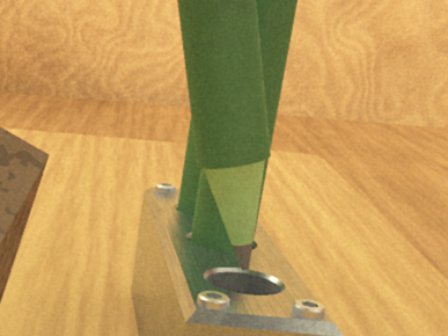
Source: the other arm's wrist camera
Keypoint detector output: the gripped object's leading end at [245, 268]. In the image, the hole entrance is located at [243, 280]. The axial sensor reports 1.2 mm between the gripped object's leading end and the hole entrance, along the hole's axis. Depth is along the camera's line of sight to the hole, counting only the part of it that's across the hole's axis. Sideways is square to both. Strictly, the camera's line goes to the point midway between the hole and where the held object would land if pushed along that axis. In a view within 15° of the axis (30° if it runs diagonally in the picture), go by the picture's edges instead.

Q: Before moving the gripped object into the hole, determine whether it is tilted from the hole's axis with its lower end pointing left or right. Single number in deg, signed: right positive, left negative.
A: 15

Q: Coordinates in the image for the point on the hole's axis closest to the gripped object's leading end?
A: [244, 275]

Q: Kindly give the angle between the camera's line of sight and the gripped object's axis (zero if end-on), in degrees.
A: 72

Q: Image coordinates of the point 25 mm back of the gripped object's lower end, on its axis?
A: [232, 151]

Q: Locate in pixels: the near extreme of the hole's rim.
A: [241, 292]

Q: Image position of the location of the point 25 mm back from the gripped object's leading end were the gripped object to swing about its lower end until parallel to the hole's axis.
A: [266, 150]

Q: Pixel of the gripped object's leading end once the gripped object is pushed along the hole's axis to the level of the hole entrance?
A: [244, 274]

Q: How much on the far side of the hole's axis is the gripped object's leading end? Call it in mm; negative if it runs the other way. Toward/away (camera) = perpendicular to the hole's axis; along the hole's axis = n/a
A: 4

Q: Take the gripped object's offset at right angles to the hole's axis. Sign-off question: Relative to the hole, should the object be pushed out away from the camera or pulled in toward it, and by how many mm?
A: In toward the camera, 4 mm

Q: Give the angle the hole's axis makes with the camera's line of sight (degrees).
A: 71
